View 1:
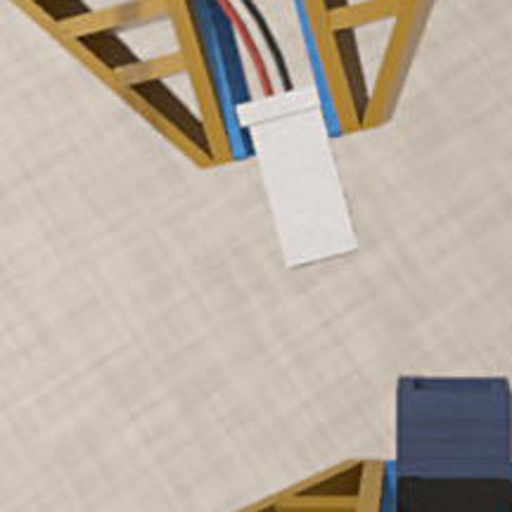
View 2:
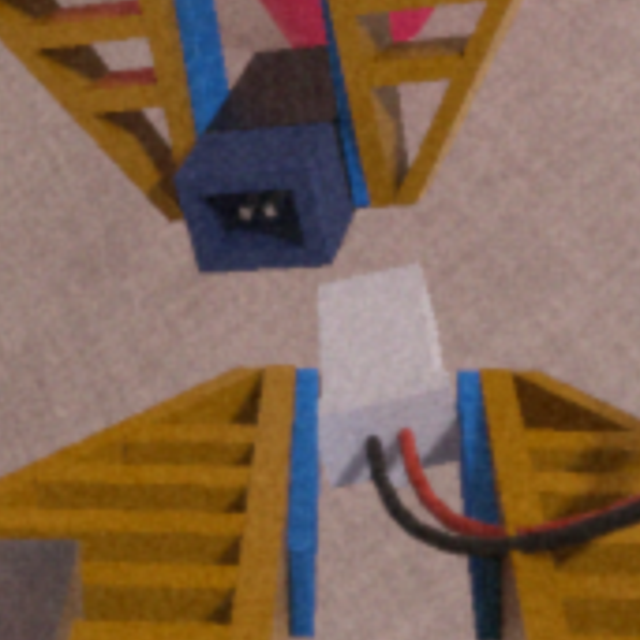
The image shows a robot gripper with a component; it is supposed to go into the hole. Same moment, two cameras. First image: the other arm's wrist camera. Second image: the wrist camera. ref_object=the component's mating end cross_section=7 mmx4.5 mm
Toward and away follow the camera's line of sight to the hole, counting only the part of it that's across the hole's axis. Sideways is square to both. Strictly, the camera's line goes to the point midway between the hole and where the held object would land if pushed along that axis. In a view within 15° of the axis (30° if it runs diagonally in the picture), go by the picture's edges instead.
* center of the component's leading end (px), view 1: (324,259)
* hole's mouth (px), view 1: (453,385)
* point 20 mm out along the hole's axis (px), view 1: (450,175)
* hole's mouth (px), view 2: (252,222)
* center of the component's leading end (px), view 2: (376,300)
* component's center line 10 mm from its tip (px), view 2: (383,380)
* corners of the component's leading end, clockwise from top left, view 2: (317,283), (418,260), (434,318), (335,341)
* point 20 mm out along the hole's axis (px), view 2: (172,369)
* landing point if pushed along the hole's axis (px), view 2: (410,215)
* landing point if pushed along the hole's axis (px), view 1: (325,383)
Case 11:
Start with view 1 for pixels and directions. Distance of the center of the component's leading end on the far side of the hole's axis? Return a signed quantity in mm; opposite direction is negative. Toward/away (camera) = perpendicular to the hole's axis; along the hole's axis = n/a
0.9
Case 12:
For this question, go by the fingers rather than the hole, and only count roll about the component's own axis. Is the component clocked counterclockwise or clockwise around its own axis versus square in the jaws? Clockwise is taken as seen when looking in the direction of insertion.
counterclockwise
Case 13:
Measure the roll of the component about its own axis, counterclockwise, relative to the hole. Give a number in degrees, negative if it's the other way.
2.7
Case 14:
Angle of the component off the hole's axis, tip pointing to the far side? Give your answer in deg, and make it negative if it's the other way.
-1.1
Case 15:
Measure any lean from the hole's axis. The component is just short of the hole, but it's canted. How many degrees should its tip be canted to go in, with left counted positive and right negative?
+14.8°
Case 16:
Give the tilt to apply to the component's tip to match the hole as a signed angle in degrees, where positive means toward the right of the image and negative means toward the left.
-14.8°
